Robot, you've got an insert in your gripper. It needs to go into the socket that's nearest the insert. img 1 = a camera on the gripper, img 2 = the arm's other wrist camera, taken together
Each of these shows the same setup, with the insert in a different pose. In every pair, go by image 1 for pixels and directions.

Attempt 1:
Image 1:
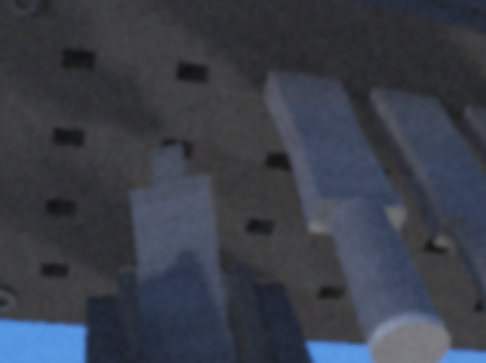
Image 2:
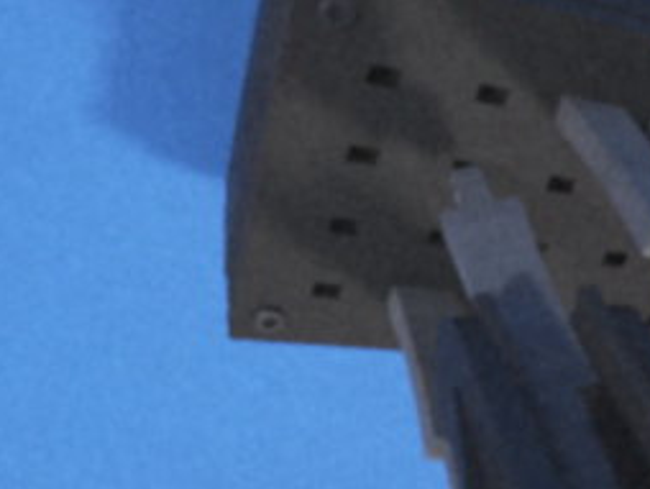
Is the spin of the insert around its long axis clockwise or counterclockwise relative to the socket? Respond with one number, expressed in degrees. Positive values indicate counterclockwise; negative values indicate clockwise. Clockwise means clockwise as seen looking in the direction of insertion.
23
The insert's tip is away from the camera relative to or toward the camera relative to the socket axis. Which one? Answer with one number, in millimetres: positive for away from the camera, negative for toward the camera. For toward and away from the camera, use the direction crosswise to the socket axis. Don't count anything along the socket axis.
-1.7

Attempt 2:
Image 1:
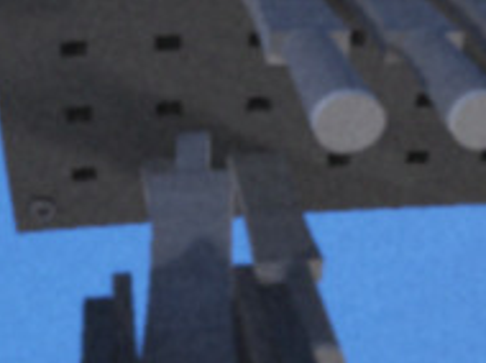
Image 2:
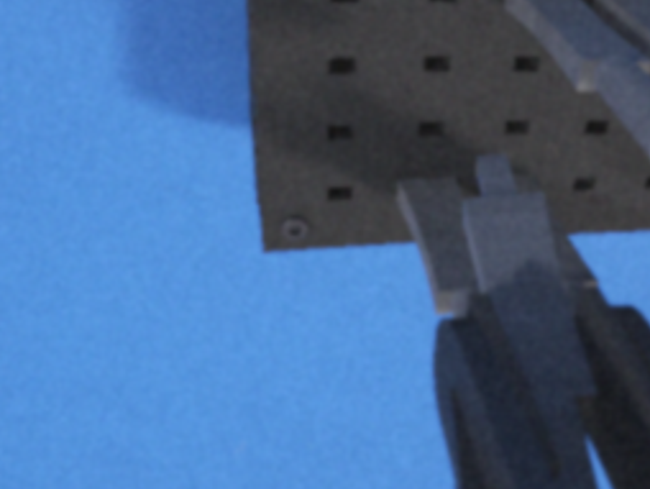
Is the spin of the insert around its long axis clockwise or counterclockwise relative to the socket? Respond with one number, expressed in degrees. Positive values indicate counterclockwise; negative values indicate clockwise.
8
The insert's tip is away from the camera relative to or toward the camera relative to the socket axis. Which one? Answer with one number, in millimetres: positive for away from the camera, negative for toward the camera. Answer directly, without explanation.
2.8

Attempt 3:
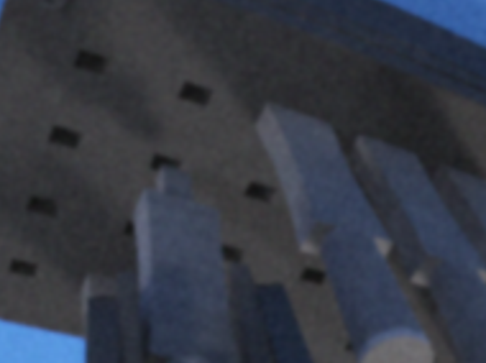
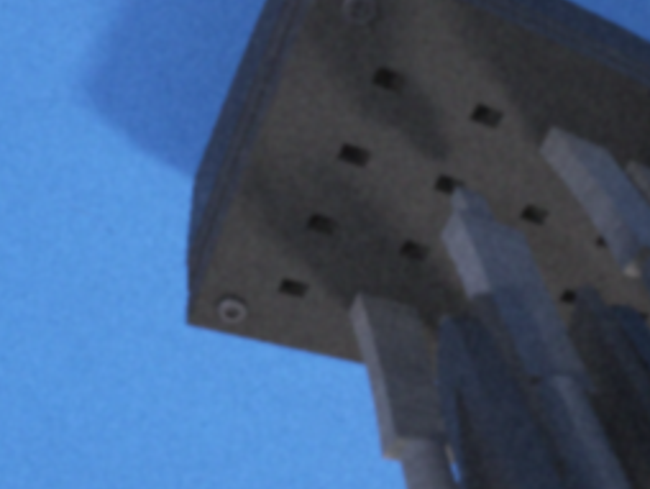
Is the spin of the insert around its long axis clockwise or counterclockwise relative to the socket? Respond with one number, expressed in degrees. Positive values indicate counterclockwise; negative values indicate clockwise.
-1
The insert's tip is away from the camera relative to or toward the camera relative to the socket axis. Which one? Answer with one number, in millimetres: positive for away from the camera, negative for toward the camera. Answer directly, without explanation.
-1.5
